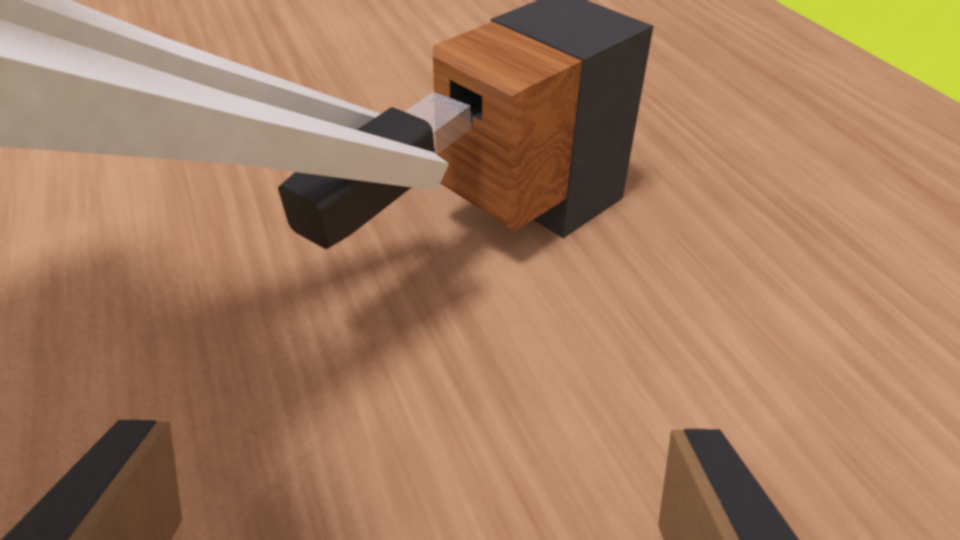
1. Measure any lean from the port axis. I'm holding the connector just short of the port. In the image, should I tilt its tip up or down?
Down
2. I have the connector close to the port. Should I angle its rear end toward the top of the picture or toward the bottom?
Top
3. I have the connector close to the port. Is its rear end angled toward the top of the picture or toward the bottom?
Bottom
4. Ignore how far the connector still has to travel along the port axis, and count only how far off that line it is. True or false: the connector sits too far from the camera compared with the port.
True
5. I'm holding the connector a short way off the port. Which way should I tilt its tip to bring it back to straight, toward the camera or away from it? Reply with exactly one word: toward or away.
toward
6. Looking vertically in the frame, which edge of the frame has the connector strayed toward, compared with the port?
The bottom edge
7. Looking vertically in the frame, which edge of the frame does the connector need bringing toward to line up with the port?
The top edge
